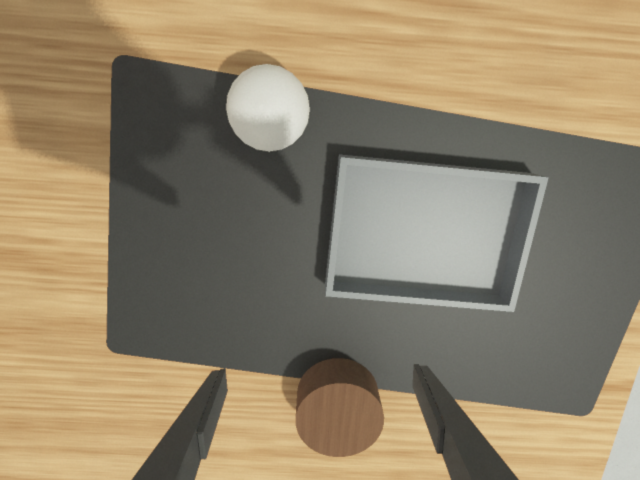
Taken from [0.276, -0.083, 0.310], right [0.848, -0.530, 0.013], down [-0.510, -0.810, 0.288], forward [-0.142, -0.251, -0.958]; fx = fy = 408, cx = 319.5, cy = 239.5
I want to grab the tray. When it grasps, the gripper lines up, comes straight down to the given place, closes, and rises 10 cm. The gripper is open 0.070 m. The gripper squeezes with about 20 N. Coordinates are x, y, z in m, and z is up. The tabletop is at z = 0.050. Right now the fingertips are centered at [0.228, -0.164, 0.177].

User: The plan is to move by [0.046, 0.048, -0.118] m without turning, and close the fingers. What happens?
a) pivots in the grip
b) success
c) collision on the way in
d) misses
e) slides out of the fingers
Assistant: c

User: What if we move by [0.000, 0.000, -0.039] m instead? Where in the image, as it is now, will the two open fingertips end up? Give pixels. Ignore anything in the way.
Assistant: [244, 327] and [393, 324]

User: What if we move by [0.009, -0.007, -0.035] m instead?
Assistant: [267, 333] and [419, 330]
